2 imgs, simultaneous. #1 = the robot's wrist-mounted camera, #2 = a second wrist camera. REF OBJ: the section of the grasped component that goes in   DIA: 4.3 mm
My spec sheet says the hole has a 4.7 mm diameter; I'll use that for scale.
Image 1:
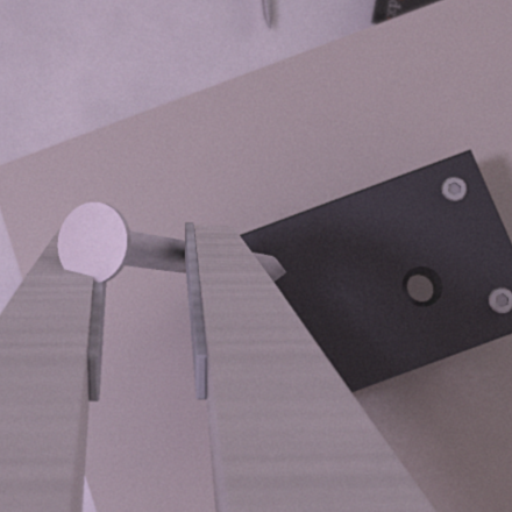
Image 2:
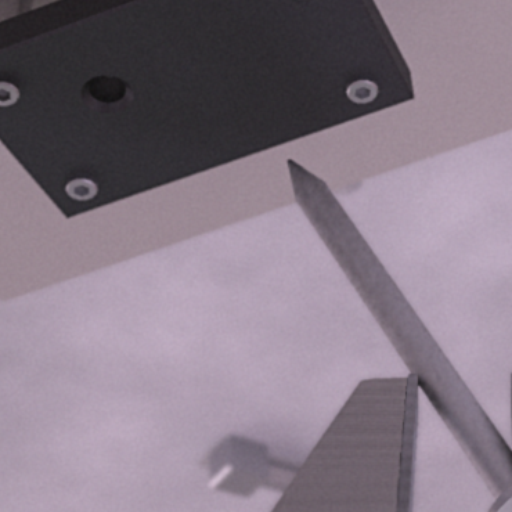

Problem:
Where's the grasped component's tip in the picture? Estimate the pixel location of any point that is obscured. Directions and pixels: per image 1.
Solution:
(283, 272)

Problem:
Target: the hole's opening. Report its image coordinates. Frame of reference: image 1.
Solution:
(422, 286)

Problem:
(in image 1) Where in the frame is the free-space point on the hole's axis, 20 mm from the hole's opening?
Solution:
(434, 276)

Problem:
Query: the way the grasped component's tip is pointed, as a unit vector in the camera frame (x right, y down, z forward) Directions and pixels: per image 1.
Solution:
[0.47, 0.20, 0.86]

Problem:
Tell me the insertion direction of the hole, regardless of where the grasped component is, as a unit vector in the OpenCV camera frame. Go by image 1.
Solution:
[0.11, 0.25, 0.96]

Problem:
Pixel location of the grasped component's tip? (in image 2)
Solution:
(289, 160)

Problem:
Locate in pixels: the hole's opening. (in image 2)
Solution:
(107, 94)

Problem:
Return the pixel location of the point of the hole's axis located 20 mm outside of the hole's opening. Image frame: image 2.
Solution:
(101, 207)

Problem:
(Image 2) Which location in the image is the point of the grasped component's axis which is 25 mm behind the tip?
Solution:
(380, 293)

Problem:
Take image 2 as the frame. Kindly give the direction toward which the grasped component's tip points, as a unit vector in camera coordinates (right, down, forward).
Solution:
[-0.50, -0.62, 0.60]

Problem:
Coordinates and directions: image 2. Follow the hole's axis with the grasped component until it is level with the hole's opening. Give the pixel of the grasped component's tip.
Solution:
(284, 88)

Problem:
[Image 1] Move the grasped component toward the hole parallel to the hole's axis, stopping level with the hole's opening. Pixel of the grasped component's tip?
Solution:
(284, 279)

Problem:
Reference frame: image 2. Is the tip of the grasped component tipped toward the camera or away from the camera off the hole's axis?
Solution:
Away

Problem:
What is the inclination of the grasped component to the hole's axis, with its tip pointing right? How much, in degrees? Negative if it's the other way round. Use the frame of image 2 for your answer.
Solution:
-22

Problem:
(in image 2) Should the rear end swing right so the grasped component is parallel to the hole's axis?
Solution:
No

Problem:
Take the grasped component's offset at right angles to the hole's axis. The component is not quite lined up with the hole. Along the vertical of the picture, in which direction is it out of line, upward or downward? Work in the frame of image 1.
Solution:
Upward
